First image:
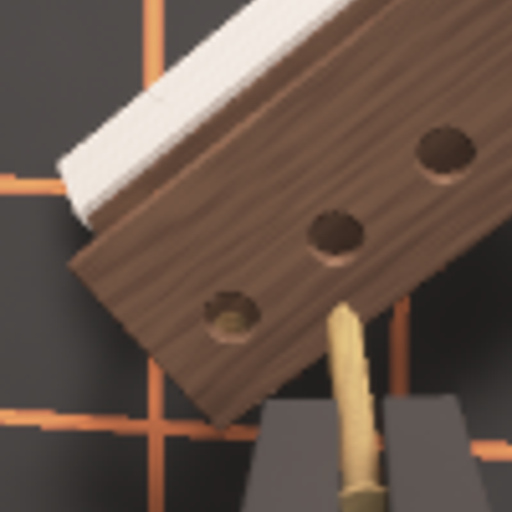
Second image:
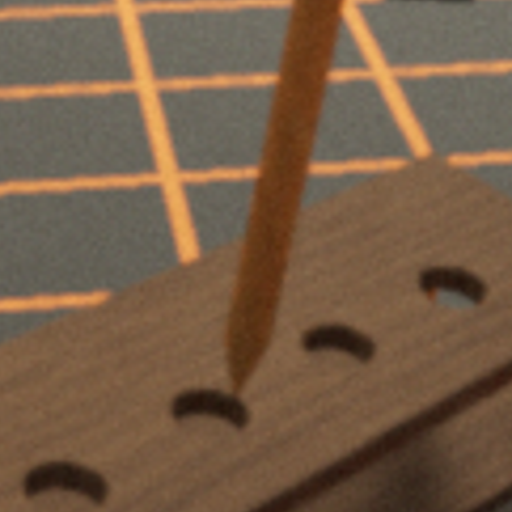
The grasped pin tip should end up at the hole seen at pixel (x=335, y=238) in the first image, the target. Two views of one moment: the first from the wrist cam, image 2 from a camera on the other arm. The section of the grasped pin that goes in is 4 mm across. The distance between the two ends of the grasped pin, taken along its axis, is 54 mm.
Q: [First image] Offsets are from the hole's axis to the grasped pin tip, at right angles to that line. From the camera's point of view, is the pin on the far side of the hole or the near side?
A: The far side
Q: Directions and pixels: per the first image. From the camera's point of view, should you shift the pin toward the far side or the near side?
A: The near side
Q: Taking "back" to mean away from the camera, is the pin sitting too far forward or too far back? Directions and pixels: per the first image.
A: too far back
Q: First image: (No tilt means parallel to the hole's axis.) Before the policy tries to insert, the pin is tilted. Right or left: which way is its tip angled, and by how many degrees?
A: Left, 2 degrees
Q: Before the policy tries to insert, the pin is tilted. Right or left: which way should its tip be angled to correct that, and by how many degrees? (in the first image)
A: Right, 2 degrees
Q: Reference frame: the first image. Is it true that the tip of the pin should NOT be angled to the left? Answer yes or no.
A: yes
